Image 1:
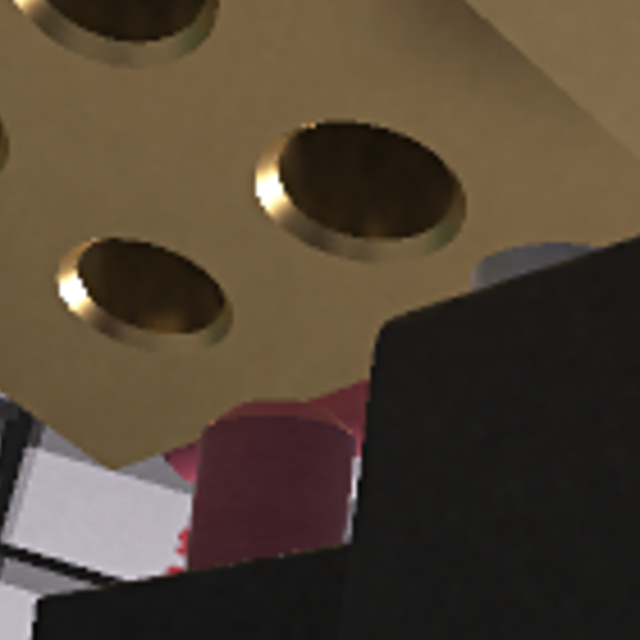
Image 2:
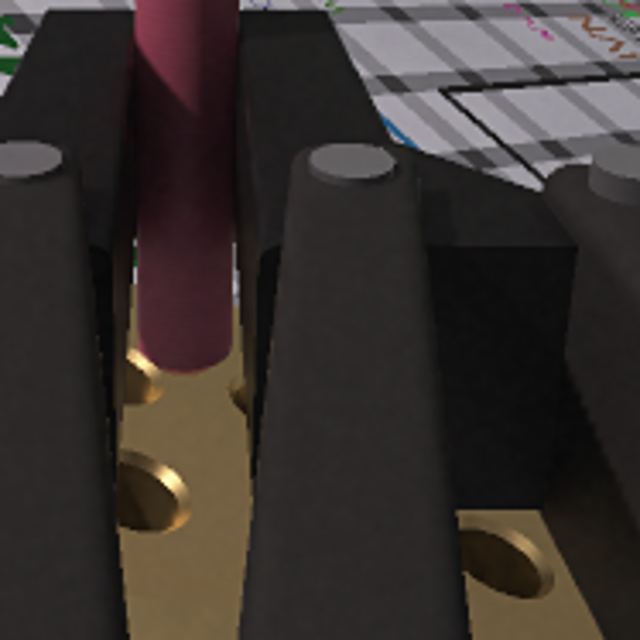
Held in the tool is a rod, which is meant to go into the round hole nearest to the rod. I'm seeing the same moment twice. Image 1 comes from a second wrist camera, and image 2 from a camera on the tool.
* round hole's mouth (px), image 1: (358, 195)
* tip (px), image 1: (281, 416)
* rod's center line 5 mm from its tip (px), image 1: (269, 511)
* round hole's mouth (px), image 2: (131, 488)
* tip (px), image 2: (184, 358)
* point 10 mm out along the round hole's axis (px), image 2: (168, 394)
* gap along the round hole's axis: 14.2 mm
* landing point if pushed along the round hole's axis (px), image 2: (130, 494)
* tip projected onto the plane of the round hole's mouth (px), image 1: (371, 191)
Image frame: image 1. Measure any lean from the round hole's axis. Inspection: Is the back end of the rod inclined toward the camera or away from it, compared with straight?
The back end is inclined 12° away from the camera.
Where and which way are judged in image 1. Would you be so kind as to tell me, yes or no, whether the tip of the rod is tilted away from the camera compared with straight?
No
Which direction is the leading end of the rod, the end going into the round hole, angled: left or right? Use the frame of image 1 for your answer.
left
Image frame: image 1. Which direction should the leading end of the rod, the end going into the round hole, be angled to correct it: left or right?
right
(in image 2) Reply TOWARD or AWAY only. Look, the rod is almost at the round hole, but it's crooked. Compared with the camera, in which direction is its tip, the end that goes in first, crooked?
AWAY
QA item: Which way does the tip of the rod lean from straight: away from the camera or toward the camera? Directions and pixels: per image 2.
The tip leans 4° away from the camera.
